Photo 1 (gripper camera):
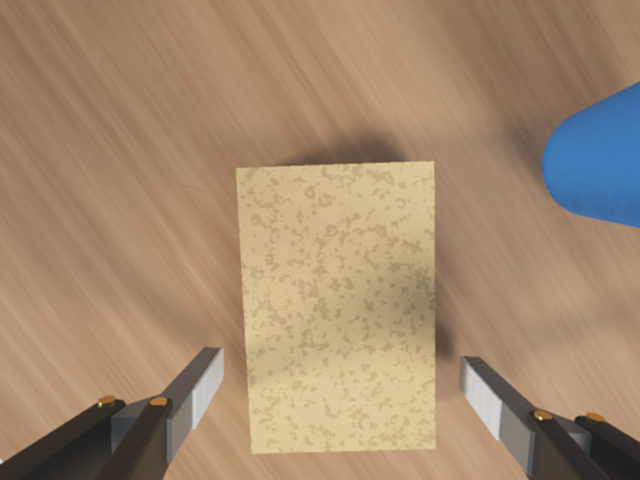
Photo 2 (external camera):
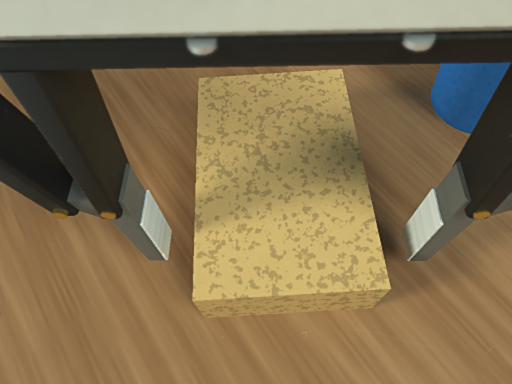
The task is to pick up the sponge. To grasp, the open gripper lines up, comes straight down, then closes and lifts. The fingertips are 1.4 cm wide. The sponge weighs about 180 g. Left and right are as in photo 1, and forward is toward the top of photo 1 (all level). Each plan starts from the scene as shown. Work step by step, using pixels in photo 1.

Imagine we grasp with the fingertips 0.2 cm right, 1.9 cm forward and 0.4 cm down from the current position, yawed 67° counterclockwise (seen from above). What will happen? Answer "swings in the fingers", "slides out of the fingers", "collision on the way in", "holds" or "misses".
Open fingertips: [297, 419] and [397, 214]
Their height above the table: 0.8 cm
Way in: a finger hits the sponge at [296, 451].
Answer: collision on the way in

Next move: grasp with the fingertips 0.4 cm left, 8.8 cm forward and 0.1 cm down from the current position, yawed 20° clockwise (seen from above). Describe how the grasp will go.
Open fingertips: [214, 107] and [444, 199]
Their height above the table: 1.1 cm
Way in: clear.
The fingers overlap it by 1.9 cm from their tips.
They only catch its edge, so the first finger pushes it aside.
Answer: A finger catches its edge, and pushes it aside.

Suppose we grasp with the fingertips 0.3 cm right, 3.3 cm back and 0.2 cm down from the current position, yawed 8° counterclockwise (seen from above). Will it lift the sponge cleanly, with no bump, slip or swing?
Open fingertips: [233, 450] and [460, 426]
Their height above the table: 1.1 cm
Way in: clear.
The fingers overlap it by 2.0 cm from their tips.
They only catch its edge, so the first finger pushes it aside.
Answer: No

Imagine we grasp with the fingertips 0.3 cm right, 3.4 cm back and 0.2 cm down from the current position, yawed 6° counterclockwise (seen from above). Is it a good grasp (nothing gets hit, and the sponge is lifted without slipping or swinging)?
Open fingertips: [234, 448] and [461, 434]
Their height above the table: 1.0 cm
Way in: clear.
Between the pads: nothing. They close 0.1 cm to the side of it.
Answer: No.

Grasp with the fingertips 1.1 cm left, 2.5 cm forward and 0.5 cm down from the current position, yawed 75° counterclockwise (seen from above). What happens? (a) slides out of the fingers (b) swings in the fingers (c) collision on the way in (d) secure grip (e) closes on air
Open fingertips: [281, 409] and [349, 193]
Their height above the table: 0.7 cm
Way in: a finger hits the sponge at [290, 448].
Answer: c
